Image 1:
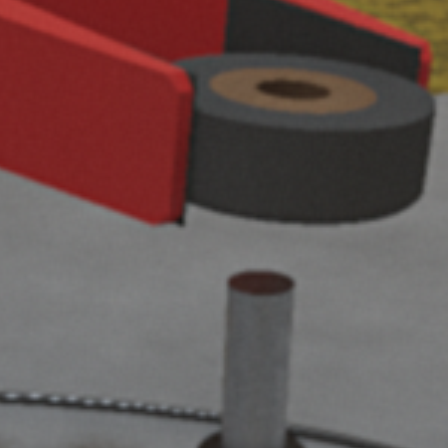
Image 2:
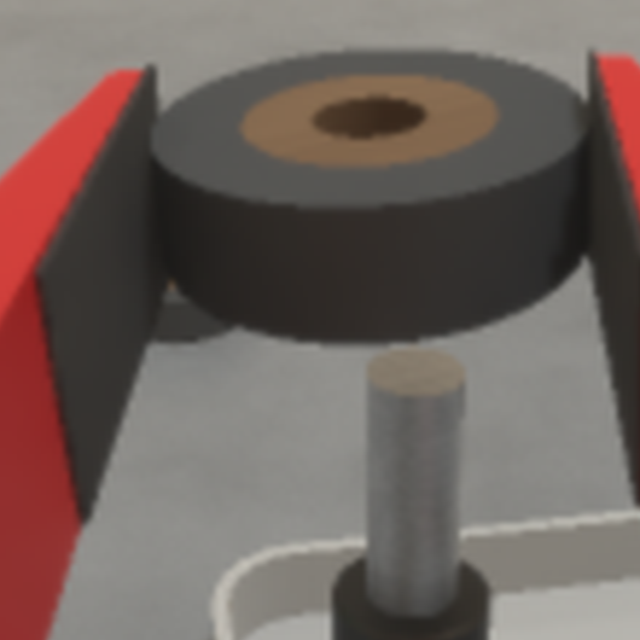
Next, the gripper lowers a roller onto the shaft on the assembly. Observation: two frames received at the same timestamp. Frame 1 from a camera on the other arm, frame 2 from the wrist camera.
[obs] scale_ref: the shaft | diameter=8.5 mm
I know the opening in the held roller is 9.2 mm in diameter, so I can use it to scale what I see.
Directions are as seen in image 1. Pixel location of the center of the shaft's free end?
(261, 282)
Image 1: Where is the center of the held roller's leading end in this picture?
(282, 182)
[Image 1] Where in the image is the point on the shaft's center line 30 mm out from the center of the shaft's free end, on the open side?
(274, 39)
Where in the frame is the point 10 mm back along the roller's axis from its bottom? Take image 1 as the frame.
(292, 100)
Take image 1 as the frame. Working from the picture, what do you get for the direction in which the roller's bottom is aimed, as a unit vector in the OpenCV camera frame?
[-0.06, 0.85, 0.52]
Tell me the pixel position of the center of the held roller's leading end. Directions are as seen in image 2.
(377, 247)
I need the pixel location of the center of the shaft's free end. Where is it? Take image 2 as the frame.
(416, 371)
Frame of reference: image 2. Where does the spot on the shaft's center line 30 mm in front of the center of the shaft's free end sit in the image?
(428, 31)
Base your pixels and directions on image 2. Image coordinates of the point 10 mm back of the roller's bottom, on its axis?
(370, 131)
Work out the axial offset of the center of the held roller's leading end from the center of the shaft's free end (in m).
0.0120 m
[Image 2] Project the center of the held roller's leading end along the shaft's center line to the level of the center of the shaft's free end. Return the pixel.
(374, 376)
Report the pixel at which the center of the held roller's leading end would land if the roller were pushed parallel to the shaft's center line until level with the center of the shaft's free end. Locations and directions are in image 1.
(277, 274)
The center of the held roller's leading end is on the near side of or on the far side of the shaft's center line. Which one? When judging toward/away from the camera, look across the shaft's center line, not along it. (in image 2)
Near side
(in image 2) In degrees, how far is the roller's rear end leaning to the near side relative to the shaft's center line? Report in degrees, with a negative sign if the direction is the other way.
0
